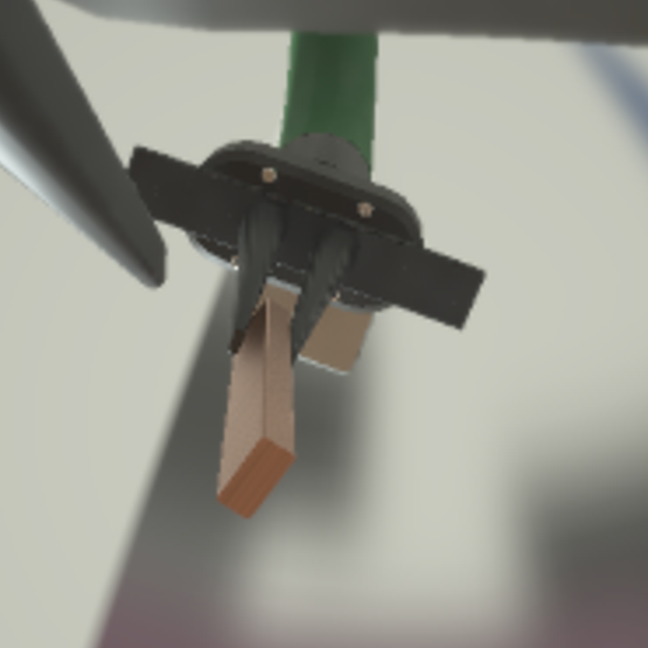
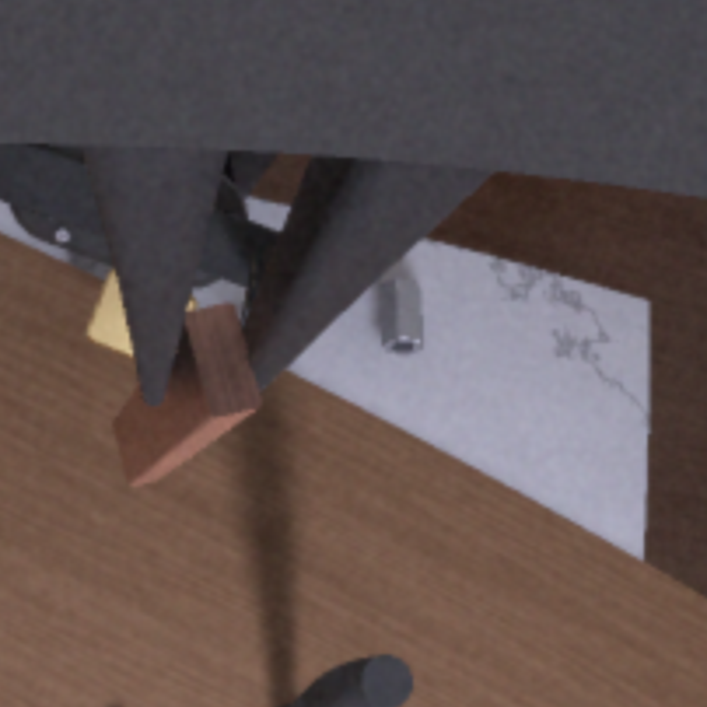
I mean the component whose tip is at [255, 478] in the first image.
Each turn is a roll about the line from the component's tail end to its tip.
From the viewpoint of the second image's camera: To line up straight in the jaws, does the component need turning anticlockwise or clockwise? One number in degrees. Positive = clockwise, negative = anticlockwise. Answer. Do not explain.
16
